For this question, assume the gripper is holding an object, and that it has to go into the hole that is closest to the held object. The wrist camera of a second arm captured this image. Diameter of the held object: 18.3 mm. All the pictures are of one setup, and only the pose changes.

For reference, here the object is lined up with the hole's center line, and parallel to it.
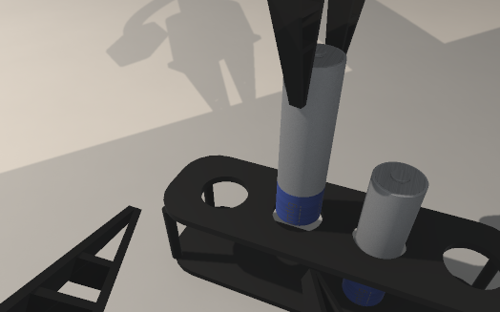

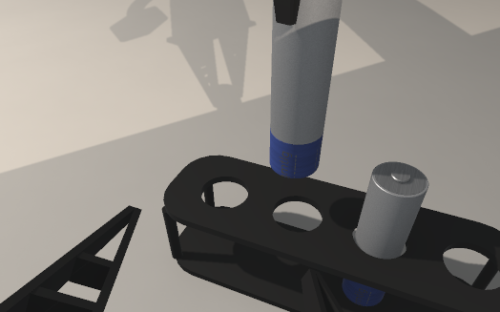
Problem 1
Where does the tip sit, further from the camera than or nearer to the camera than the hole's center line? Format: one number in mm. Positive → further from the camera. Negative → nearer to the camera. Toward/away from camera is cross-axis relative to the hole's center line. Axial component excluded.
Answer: 1.9

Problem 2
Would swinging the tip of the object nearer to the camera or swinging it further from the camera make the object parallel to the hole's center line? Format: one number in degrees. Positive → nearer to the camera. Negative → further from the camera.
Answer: 3

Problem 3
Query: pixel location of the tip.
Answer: (294, 162)

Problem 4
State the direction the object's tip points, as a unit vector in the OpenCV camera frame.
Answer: [0.01, 0.71, 0.70]

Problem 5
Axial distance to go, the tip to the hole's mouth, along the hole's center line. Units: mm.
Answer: 24.6 mm

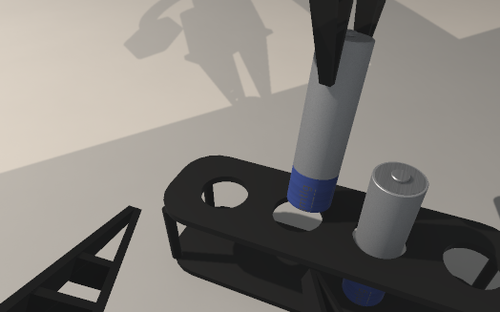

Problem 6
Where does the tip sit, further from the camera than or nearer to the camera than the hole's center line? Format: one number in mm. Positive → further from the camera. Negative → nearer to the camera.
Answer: 4.8

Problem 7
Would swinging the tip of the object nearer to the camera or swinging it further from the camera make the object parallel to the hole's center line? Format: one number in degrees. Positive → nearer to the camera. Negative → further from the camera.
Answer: -9

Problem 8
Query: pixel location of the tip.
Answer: (308, 199)

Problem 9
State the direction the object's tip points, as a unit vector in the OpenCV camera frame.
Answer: [-0.11, 0.83, 0.55]

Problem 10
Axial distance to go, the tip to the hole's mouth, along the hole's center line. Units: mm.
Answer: 3.7 mm

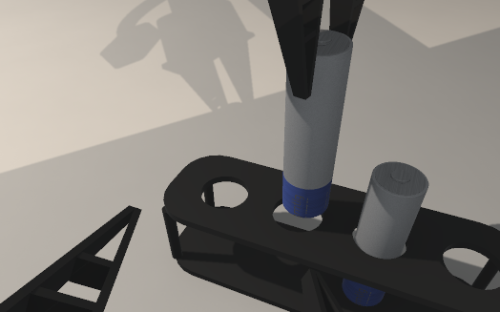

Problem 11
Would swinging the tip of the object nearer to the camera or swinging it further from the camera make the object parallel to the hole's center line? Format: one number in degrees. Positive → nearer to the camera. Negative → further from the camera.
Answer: 3

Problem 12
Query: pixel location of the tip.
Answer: (305, 201)

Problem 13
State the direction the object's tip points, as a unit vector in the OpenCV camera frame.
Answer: [0.03, 0.72, 0.70]

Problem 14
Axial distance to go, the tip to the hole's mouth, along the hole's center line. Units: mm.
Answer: 6.8 mm

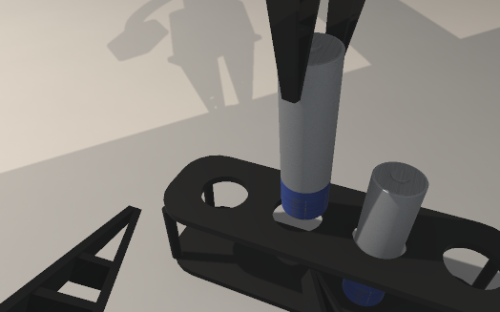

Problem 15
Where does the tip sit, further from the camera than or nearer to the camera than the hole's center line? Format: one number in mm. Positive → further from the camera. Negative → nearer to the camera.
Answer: -1.0

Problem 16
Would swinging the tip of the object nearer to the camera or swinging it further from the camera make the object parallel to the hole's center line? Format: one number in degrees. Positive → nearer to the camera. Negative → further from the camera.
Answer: 7

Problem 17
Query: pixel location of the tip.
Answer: (304, 201)

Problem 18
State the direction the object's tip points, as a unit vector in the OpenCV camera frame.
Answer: [0.07, 0.67, 0.74]

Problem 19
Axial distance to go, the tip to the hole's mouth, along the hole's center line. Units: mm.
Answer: 7.7 mm
